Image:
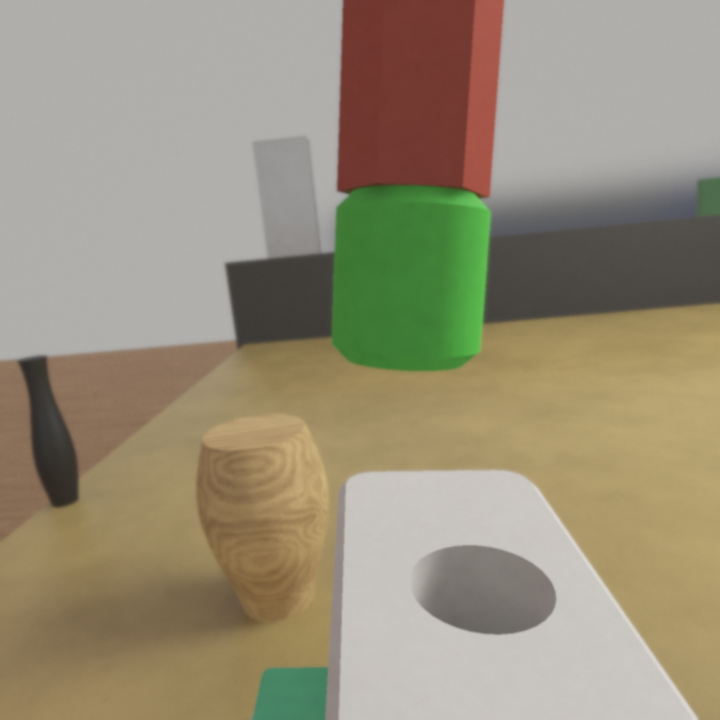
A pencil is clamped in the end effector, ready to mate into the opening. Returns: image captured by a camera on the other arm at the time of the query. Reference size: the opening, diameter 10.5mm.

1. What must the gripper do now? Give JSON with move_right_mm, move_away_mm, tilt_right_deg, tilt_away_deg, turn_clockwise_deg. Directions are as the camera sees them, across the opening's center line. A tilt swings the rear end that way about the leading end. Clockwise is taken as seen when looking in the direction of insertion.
{"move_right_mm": 5.7, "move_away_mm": 1.5, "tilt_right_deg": -2, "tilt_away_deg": -5, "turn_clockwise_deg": 0}

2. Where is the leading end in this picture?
[404, 360]

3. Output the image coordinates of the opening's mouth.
[481, 584]

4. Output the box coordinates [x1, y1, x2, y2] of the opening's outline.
[409, 545, 556, 634]

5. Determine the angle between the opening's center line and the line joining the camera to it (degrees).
55°

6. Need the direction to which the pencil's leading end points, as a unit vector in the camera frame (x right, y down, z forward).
[-0.04, 0.99, 0.16]

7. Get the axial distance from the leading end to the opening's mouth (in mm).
17.1 mm

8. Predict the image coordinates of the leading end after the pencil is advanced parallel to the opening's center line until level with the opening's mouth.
[402, 590]
